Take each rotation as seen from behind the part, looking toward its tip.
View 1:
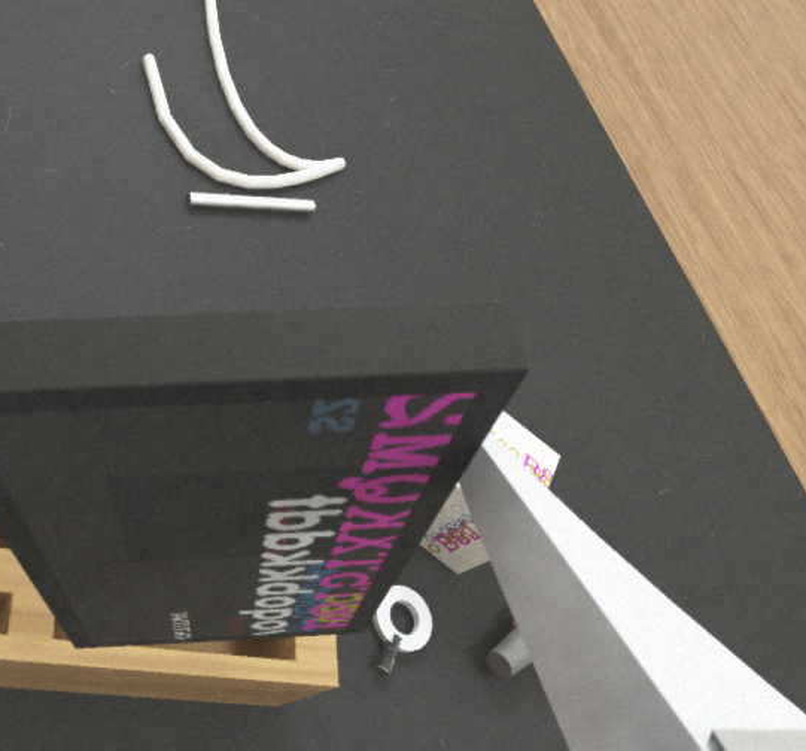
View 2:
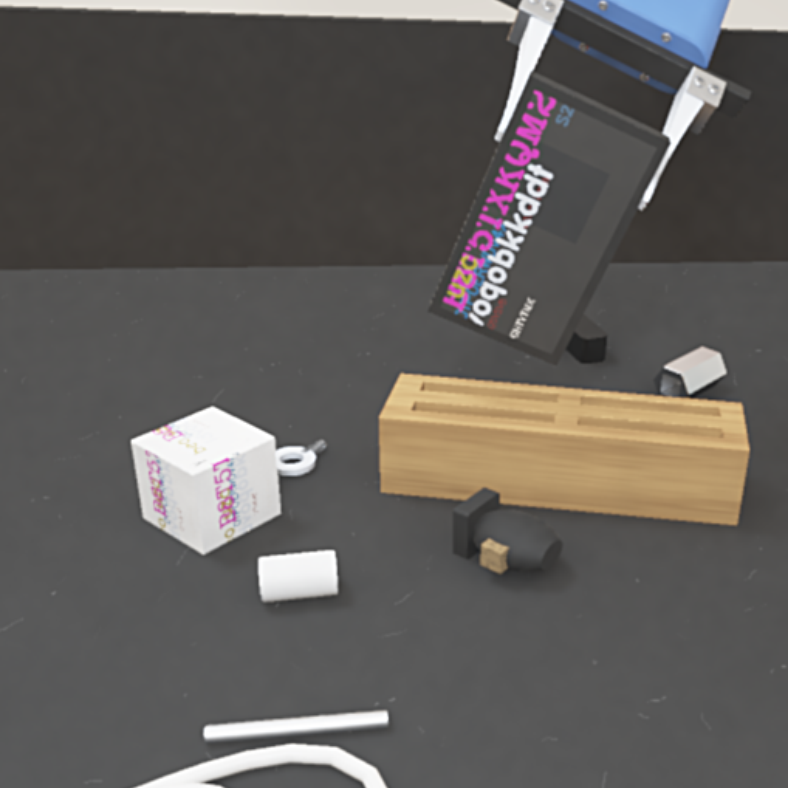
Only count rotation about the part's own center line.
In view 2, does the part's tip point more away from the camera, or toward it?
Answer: away

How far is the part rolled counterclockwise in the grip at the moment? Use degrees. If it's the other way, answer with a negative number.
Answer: 3.4

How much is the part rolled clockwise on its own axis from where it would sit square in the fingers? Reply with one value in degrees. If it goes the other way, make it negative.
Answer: -3.4
